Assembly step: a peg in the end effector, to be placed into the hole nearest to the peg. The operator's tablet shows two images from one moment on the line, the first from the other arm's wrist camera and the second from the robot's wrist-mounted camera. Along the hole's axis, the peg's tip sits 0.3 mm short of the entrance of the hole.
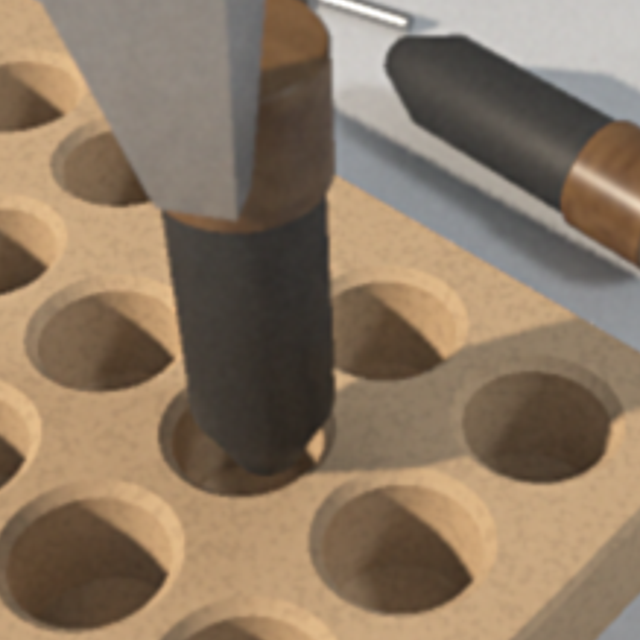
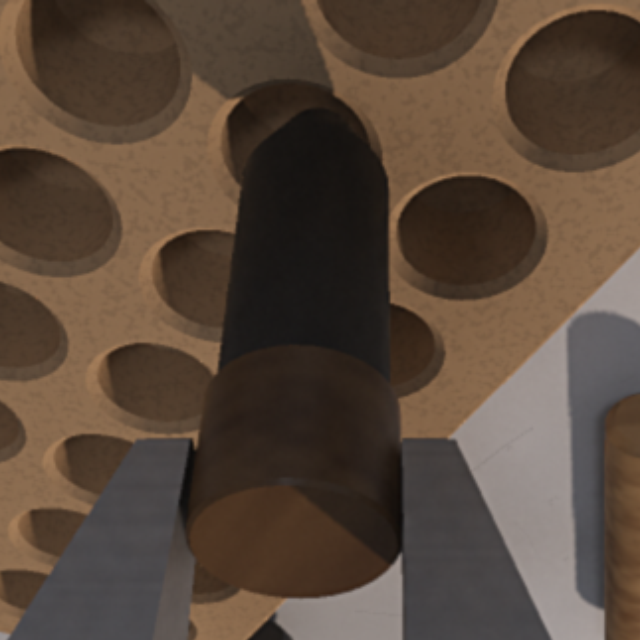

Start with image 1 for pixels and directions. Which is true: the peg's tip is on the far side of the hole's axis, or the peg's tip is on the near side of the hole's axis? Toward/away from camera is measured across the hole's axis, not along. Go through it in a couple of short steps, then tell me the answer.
Image 1: tip at [268, 451], hole at [247, 429]
Image 2: tip at [318, 135], hole at [295, 158]
Let g be the gap along the axis, d the offset away from image 1's camera, and s the offset to the right in image 1
s ≈ 2.6 mm
In image 1 it looks -3.3 mm out along the axis: 0.67 g + 0.74 d - 0.01 s = -3.3
In image 2 it looks 2.9 mm across the axis (right is positive): -0.88 d - 0.48 s = 2.9
Solving: g = 0.3 mm, d = -4.7 mm
Answer: near side

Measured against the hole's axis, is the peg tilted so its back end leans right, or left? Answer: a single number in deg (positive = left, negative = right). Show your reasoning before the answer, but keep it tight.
Tip at [268, 451]
30 mm back along its center line: [253, 297]
If it were straight, that would be at [255, 293]
The difference has a component of 2.4 px left
At about 8.09 px/mm, that's 2.4 / 8.09 = 0.3 mm
Its back end leans asin(0.3 / 30) = 1° that way, so its tip points right
Answer: 1

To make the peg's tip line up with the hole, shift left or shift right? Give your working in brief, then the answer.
Tip at [268, 451], hole at [247, 429]
Gap along the axis ≈ 0.3 mm
Pushed straight in, it lands at [268, 452]
Its miss has a component of 18.8 px right
Scale that way ≈ 7.2 px/mm
Offset = 18.8 / 7.2 = 2.6 mm
Answer: left

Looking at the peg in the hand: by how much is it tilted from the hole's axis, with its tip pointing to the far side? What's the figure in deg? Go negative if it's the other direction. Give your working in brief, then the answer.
If it were straight, the peg would be seen about 41° from end-on
It's seen about 40° from end-on
Its back end leans 41 - 40 = 1° to the near side, so its tip points to the far side
Answer: 1
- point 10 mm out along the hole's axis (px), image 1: [242, 380]
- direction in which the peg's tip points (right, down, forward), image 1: [-0.02, 0.67, 0.74]
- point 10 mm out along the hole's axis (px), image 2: [289, 203]
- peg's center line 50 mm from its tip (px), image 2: [302, 408]
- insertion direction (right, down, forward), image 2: [0.03, -0.80, 0.60]
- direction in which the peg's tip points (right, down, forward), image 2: [0.00, -0.80, 0.60]
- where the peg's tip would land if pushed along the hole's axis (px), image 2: [318, 134]
